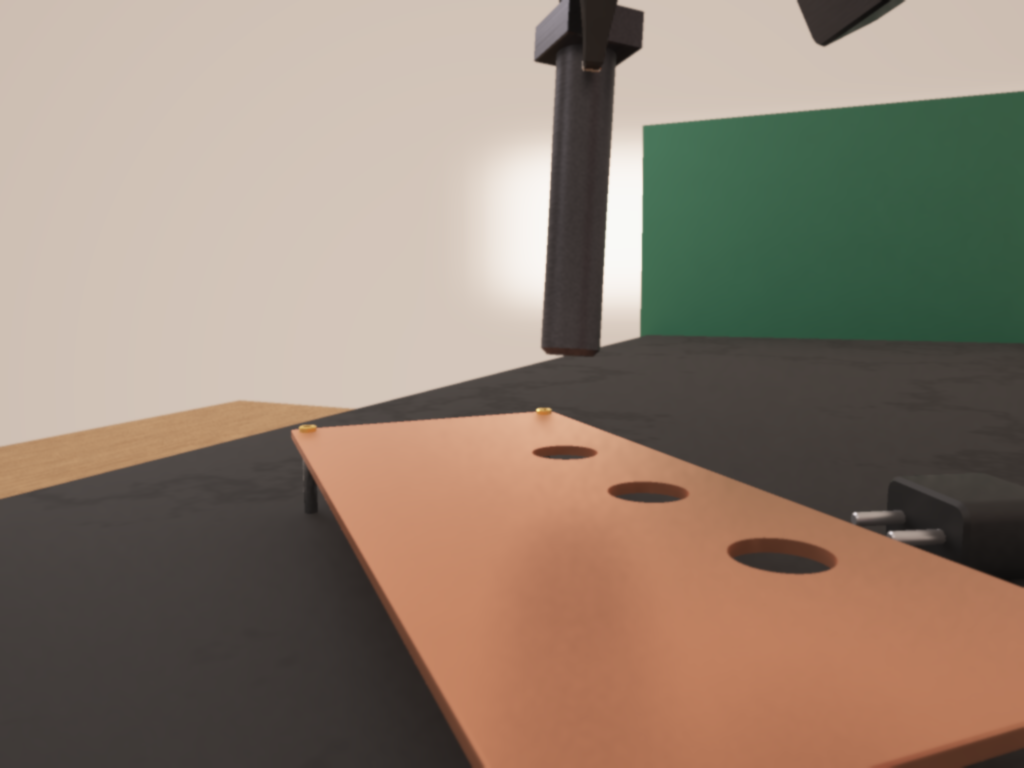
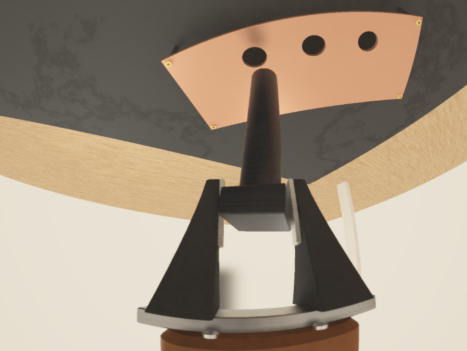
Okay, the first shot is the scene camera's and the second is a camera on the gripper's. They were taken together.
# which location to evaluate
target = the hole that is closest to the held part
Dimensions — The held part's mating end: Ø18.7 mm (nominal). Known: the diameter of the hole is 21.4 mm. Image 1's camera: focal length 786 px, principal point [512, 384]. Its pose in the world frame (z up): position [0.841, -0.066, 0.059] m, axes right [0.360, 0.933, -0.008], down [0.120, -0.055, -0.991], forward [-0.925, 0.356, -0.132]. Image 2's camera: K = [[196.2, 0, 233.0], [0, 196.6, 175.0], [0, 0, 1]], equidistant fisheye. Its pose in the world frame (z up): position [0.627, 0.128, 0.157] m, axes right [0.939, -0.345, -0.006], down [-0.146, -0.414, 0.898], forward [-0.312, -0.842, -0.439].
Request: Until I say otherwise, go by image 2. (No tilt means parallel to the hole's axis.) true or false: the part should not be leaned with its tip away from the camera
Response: true
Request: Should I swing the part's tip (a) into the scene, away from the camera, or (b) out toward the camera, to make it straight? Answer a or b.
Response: b
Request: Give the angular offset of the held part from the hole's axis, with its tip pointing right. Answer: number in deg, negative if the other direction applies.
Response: +6
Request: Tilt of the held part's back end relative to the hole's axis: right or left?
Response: Left
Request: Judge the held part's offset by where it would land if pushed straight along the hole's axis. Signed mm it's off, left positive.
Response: -5.0 mm
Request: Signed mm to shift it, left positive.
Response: 5.0 mm
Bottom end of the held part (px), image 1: [569, 355]
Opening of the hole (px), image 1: [564, 452]
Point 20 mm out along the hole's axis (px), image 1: [564, 391]
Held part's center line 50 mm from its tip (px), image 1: [578, 196]
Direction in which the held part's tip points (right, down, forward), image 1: [-0.05, 1.00, 0.02]
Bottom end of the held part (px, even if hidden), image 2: [264, 77]
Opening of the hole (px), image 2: [254, 57]
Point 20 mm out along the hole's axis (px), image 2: [256, 69]
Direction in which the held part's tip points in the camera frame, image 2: [0.12, -0.86, 0.49]
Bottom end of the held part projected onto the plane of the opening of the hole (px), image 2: [260, 56]
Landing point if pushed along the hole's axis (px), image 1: [569, 455]
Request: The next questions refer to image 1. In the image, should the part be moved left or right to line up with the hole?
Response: Left
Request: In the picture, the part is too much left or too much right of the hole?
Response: Too much right
